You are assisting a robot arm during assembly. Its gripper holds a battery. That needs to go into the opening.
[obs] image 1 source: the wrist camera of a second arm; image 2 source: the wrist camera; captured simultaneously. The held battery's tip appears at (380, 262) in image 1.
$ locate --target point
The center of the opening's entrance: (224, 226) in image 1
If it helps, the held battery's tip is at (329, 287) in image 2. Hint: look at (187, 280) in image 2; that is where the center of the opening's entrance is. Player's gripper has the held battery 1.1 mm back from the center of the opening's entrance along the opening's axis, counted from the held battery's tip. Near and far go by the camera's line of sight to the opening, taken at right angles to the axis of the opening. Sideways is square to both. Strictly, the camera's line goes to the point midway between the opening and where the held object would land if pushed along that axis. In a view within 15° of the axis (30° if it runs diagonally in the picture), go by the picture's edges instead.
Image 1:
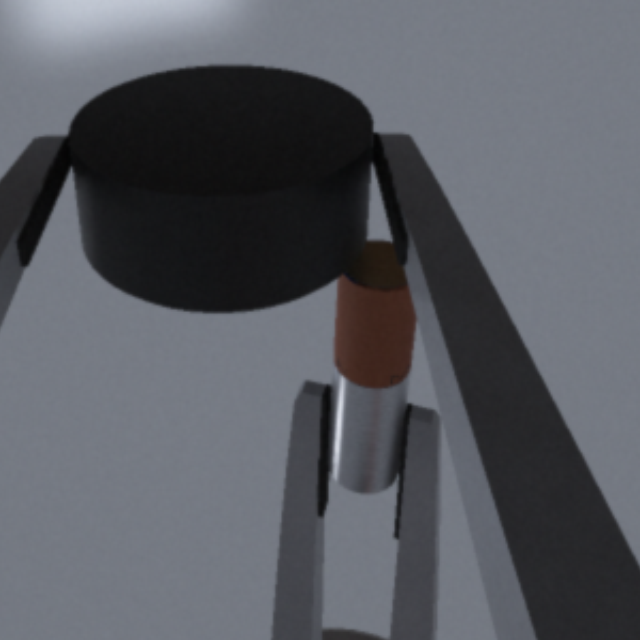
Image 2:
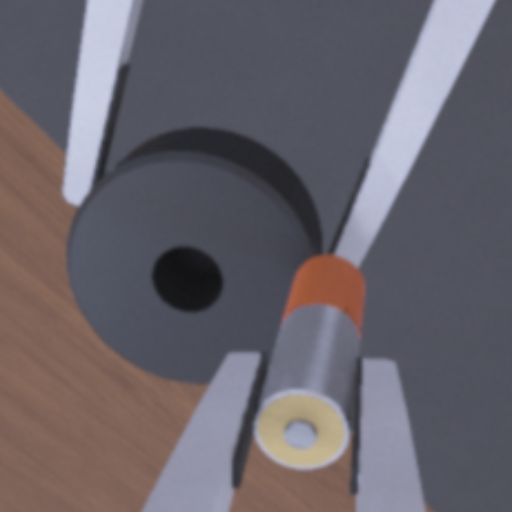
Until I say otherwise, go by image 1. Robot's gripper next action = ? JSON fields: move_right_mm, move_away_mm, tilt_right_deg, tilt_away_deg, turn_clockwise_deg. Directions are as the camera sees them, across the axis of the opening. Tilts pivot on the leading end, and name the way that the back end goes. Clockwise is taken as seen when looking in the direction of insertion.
{"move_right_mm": -27.7, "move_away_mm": 8.4, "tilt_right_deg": 1, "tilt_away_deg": -2, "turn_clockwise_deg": 0}
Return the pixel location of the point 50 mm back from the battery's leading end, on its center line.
(363, 464)
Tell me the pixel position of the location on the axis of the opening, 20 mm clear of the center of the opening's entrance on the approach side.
(227, 314)
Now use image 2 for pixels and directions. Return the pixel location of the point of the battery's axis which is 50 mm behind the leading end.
(301, 431)
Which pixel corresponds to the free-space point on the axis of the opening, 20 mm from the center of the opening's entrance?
(163, 323)
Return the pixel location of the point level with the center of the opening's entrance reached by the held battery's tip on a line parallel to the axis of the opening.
(329, 285)
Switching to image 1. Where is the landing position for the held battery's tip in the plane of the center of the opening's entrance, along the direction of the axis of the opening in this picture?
(380, 257)
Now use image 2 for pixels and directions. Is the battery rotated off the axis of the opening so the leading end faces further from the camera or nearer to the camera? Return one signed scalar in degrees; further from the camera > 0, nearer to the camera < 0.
-2
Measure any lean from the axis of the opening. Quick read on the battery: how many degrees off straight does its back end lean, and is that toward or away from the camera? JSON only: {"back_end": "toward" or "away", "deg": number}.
{"back_end": "away", "deg": 2}
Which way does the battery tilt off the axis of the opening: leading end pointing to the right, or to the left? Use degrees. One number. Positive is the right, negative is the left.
1
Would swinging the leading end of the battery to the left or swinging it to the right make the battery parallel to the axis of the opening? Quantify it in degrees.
left, 1°
